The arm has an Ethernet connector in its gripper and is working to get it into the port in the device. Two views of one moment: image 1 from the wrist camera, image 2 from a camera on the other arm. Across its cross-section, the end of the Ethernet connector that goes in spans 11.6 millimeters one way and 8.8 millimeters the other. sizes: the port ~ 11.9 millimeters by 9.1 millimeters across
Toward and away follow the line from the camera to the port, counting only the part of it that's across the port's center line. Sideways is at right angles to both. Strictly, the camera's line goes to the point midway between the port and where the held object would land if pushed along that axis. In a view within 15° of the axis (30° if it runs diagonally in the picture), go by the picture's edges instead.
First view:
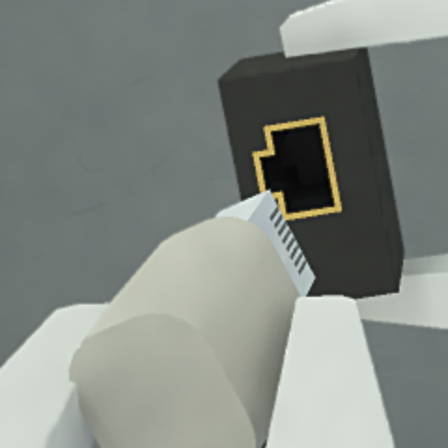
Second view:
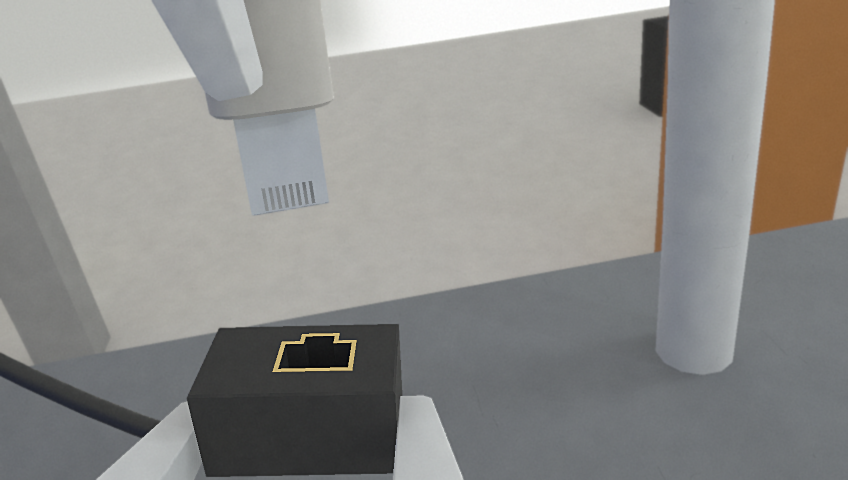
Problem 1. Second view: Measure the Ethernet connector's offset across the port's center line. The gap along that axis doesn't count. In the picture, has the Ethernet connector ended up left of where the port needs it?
Yes
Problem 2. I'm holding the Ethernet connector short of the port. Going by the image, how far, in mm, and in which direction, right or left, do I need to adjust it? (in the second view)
1 mm, right
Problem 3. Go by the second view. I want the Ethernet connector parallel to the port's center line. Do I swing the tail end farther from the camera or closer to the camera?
Closer
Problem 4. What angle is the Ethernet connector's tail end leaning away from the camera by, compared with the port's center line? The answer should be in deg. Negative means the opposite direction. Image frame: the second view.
7
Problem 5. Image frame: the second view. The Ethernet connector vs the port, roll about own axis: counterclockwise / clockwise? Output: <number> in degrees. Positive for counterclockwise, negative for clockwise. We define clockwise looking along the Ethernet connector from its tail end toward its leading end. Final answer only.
16
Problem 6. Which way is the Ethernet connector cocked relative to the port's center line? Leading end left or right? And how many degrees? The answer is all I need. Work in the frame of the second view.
Right, 2°
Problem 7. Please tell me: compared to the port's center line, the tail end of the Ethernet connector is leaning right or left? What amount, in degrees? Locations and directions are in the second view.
Left, 2°
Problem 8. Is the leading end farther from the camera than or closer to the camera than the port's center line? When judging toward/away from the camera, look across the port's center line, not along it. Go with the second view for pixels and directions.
Farther
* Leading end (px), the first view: [267, 243]
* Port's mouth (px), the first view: [302, 168]
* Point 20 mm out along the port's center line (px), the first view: [282, 209]
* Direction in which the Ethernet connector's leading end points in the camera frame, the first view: [0.13, -0.19, 0.97]
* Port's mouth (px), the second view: [315, 355]
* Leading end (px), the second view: [289, 203]
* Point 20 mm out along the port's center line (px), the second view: [303, 255]
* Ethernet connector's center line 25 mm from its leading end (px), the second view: [260, 36]
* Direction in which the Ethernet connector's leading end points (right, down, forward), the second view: [0.09, 0.92, 0.37]
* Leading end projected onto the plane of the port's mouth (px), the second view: [308, 353]
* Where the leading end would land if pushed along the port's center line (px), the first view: [300, 178]
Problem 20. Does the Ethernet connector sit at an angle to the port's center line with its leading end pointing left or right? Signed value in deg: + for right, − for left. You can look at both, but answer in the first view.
3
